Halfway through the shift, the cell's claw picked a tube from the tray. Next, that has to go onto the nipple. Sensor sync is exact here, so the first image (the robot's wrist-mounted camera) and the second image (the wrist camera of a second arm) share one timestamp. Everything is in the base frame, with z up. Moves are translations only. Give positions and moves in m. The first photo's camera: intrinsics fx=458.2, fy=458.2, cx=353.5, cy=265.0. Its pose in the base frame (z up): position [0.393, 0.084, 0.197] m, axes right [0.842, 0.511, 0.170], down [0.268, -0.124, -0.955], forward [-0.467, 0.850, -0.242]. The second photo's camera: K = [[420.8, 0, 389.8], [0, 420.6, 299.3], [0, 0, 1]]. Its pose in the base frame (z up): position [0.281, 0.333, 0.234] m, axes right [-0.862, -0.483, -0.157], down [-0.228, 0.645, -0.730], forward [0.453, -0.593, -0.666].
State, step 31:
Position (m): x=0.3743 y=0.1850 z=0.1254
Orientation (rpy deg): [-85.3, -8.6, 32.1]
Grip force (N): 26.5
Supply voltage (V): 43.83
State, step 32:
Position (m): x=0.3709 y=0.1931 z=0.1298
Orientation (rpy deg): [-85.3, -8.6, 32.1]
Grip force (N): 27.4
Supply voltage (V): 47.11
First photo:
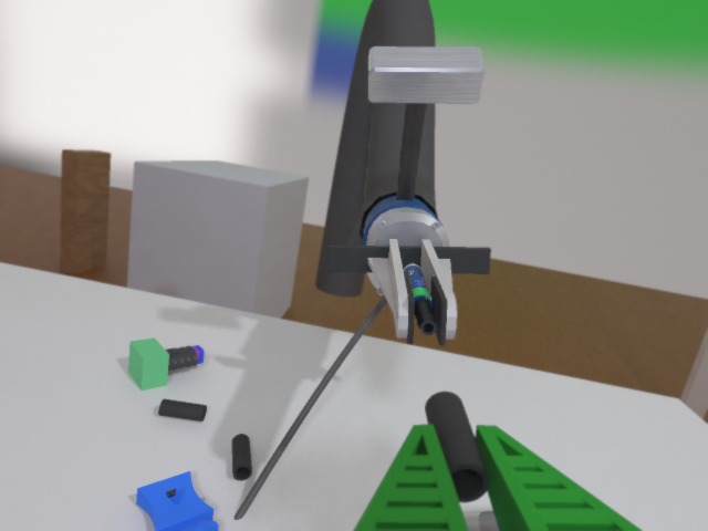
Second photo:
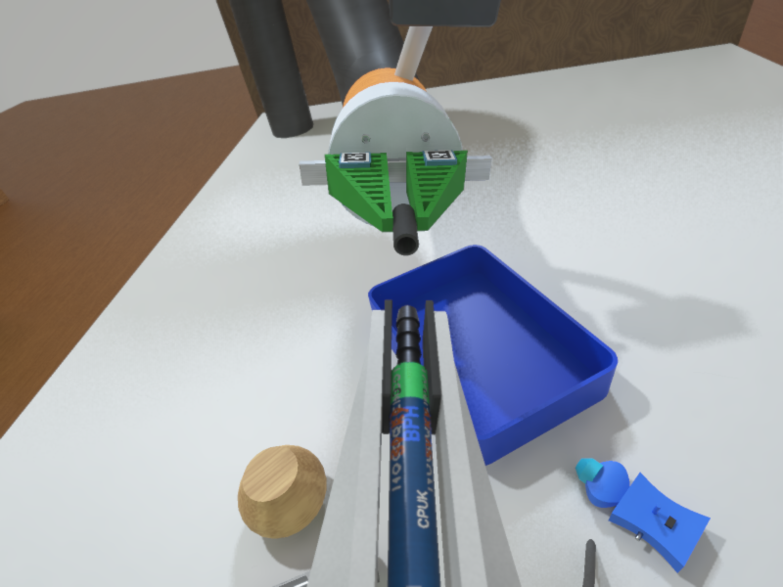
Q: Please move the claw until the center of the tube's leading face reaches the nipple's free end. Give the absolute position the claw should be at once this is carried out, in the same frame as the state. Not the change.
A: x=0.3477 y=0.2348 z=0.1357
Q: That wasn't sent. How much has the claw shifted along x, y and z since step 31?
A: x=-0.0034 y=0.0081 z=0.0044
